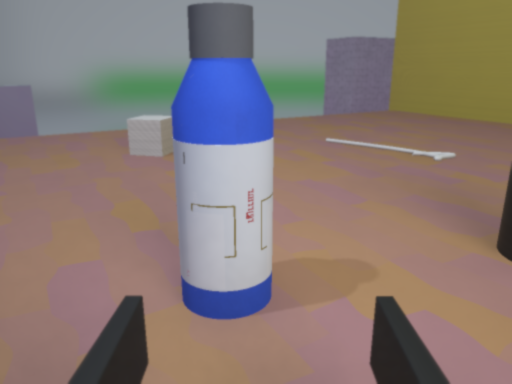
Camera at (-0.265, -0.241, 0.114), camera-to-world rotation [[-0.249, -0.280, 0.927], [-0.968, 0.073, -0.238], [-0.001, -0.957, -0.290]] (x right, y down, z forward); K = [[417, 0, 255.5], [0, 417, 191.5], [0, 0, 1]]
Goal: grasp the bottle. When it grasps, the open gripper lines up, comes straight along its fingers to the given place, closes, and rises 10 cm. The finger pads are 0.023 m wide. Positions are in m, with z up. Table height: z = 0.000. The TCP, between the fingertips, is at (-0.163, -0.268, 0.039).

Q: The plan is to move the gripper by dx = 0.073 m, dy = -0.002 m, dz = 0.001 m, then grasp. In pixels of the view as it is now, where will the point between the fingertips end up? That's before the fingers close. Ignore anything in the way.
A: (222, 234)

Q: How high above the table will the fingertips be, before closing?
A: 0.040 m

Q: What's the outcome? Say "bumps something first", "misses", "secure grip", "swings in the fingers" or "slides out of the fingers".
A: slides out of the fingers
